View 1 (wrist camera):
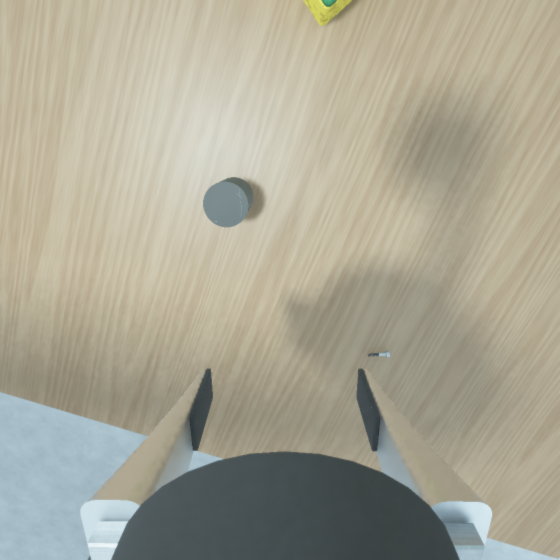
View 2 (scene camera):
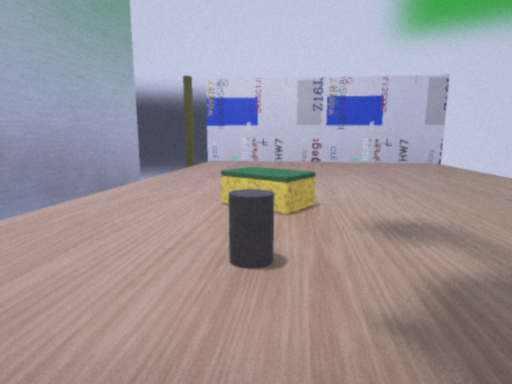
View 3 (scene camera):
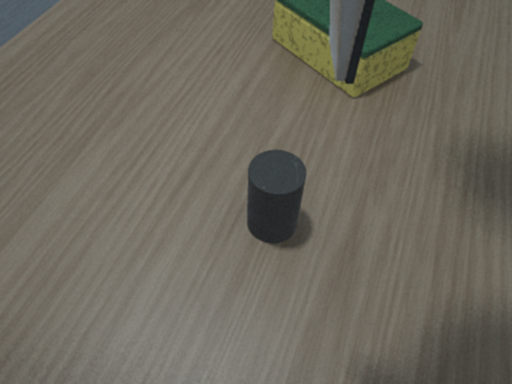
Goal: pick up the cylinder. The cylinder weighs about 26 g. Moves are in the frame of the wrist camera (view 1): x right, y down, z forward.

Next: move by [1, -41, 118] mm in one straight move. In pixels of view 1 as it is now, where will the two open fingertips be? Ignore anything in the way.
[243, 282] and [325, 282]

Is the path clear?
Yes.

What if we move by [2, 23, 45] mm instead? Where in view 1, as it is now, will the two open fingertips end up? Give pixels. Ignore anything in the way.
[231, 403] and [343, 403]

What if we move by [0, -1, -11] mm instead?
[207, 388] and [362, 388]

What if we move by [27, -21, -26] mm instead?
[277, 343] and [452, 343]

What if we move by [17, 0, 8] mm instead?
[255, 377] and [393, 377]
